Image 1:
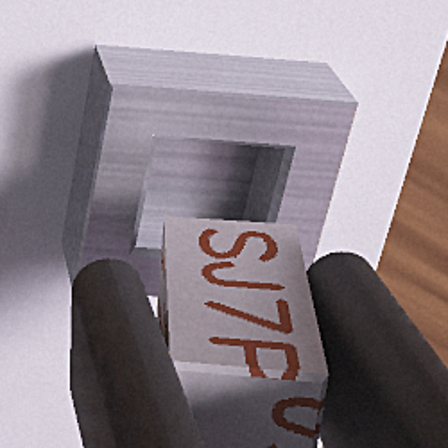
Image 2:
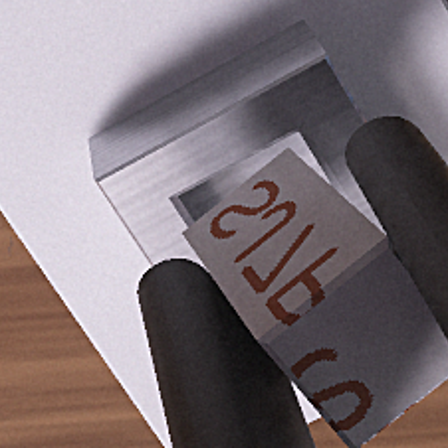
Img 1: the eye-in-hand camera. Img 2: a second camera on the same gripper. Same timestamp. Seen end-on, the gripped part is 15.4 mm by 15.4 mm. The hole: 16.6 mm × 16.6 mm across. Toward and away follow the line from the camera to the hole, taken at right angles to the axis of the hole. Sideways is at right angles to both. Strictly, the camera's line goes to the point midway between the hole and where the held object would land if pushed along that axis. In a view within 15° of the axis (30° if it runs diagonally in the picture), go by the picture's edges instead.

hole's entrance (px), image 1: [210, 202]
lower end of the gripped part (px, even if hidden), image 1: [223, 269]
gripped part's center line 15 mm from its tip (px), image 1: [232, 347]
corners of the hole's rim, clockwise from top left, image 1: [158, 141], [287, 151], [259, 260], [136, 250]
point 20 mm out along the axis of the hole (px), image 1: [251, 292]
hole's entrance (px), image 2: [271, 219]
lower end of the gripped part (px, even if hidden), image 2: [273, 236]
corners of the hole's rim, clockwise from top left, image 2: [178, 199], [300, 134], [365, 240], [244, 301]
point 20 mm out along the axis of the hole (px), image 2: [308, 308]
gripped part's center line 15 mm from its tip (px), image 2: [320, 290]
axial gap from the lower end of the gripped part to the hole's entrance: 10.0 mm
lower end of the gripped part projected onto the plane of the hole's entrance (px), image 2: [257, 196]
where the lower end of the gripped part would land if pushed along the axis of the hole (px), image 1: [204, 226]
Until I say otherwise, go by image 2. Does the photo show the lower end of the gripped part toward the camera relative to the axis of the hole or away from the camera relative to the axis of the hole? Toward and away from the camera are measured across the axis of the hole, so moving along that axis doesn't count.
toward
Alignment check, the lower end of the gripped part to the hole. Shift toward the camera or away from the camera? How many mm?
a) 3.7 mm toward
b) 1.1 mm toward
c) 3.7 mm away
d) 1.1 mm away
c
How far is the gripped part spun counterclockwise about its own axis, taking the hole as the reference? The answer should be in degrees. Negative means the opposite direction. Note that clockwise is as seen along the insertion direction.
7
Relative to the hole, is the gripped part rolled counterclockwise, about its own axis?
yes
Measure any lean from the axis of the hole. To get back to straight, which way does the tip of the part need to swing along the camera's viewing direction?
Toward the camera
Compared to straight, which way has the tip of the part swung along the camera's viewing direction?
Away from the camera
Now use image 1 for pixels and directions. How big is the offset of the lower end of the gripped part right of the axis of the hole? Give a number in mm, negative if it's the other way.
-1.9
